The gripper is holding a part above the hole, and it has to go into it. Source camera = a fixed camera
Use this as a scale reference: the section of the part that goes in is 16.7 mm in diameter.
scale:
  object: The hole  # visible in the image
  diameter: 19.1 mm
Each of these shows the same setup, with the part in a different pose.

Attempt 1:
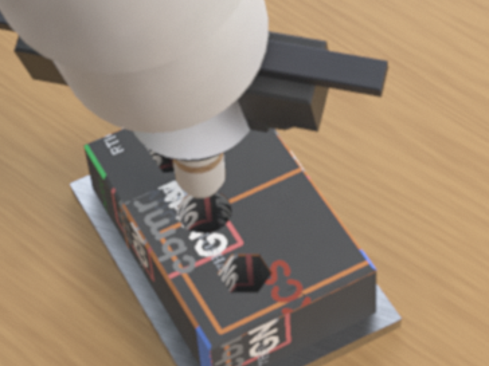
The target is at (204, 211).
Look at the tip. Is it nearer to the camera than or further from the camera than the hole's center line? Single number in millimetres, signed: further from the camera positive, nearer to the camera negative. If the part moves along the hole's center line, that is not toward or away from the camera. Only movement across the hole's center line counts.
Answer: 0.0
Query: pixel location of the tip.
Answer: (201, 183)
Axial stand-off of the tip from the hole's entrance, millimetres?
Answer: 16.0 mm

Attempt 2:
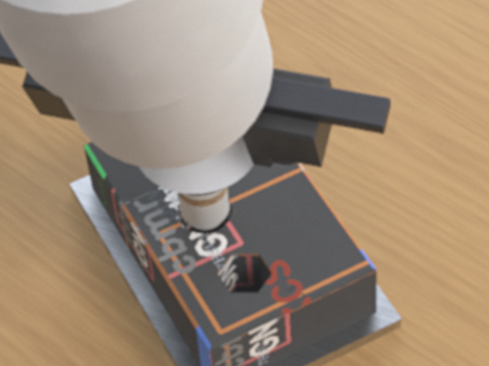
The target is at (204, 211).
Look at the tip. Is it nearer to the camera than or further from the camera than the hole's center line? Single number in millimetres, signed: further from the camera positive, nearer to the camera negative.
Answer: -3.4
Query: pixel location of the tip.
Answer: (205, 215)
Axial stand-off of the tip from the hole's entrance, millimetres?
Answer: 2.5 mm

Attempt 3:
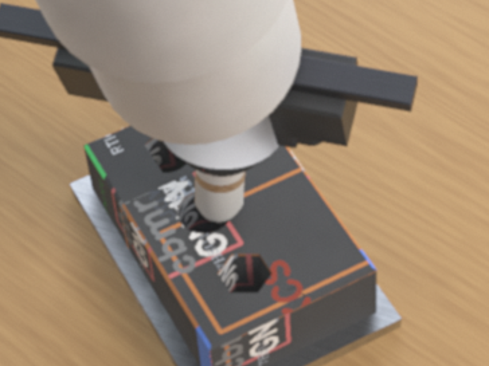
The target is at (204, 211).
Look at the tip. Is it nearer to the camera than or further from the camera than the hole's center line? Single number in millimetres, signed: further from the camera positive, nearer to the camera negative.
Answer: -1.5
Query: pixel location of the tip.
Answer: (218, 208)
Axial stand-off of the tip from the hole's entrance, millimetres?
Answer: 2.7 mm

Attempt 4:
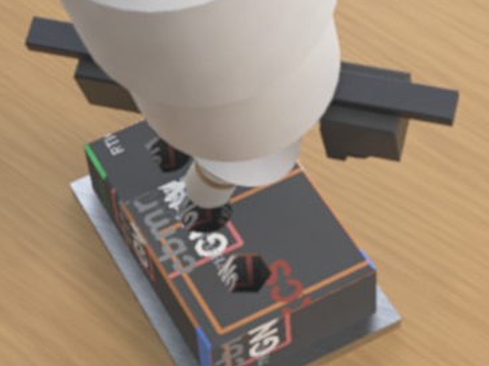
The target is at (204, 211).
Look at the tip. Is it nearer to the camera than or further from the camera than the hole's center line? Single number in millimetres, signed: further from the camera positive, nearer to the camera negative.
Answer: 2.4
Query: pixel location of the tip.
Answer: (204, 192)
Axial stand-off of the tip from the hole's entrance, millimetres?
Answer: 7.8 mm

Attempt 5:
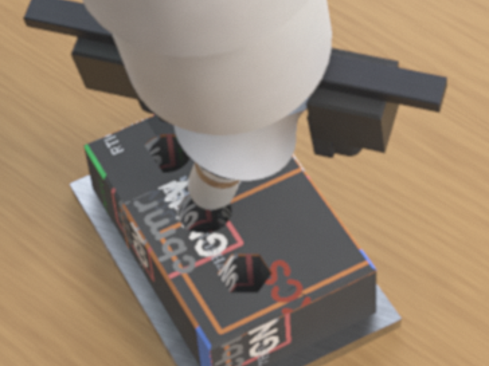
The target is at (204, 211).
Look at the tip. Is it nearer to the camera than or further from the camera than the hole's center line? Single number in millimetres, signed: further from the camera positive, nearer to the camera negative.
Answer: 4.1
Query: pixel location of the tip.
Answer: (208, 194)
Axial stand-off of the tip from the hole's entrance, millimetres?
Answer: 4.1 mm

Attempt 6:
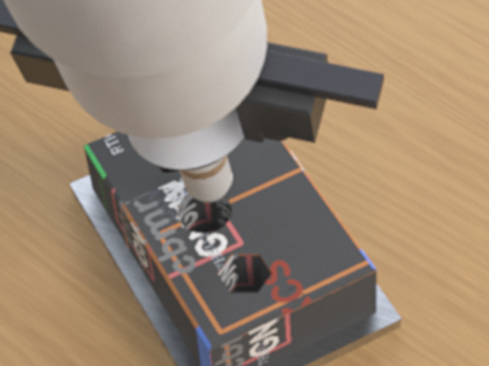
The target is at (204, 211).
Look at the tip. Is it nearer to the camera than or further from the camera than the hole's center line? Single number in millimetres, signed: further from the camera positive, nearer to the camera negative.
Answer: 3.5
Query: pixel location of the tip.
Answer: (210, 186)
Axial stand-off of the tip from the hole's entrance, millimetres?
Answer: 8.8 mm

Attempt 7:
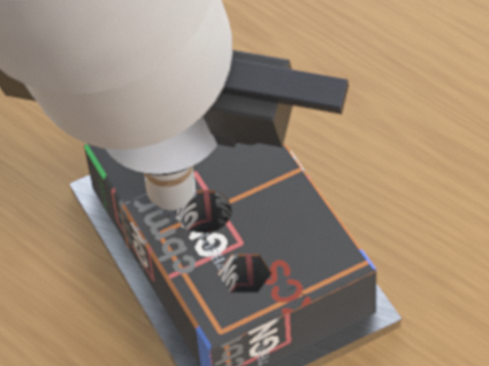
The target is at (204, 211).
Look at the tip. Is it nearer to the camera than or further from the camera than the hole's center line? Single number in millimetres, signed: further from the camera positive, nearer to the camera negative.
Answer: 6.6
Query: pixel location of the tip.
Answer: (172, 195)
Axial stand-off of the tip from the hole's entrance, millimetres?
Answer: 2.6 mm

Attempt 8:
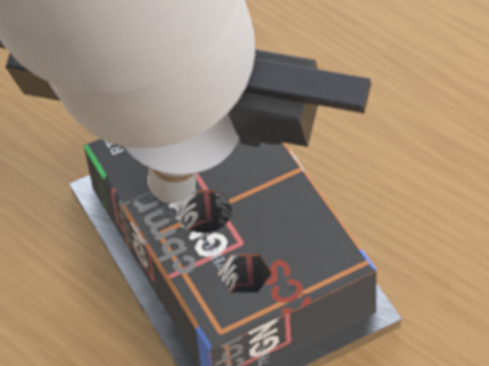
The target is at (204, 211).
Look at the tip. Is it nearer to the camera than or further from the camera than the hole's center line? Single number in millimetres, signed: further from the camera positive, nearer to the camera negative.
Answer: 10.9
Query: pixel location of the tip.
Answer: (170, 188)
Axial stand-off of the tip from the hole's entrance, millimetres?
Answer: 1.3 mm
